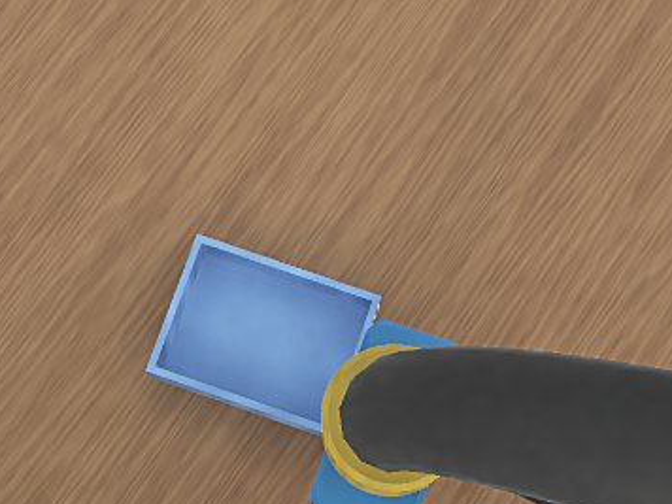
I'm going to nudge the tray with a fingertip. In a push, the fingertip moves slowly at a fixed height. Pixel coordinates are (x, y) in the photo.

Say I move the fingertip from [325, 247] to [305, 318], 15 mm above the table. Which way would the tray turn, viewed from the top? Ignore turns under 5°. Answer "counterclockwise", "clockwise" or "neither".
clockwise
